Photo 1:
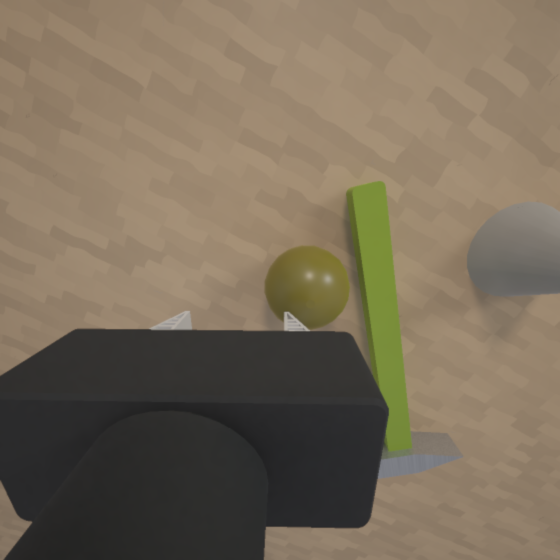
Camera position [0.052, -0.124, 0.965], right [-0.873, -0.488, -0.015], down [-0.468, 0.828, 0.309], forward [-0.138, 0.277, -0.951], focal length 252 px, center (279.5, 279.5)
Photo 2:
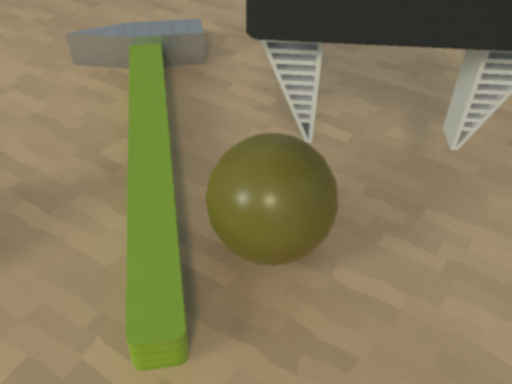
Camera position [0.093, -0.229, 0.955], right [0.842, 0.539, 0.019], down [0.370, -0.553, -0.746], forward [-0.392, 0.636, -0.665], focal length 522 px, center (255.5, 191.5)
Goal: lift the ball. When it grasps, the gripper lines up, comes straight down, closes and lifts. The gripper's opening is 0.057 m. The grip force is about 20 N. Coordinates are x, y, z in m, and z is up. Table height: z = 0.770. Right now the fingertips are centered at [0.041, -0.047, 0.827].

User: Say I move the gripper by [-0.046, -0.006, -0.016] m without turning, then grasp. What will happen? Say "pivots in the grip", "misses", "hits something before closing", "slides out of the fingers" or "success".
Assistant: slides out of the fingers

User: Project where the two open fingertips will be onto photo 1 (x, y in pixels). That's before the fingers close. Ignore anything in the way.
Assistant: [263, 335] and [346, 335]

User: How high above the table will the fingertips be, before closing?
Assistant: 0.041 m

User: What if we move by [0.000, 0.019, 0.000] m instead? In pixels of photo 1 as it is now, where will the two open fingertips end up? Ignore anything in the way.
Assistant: [179, 346] and [269, 347]

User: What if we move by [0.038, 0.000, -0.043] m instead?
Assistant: [164, 273] and [239, 273]
